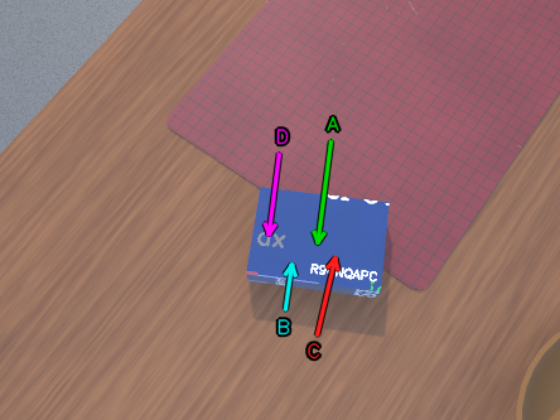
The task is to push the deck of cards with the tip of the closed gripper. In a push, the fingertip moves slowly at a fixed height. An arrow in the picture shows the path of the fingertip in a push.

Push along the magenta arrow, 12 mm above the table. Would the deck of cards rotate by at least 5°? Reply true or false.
true
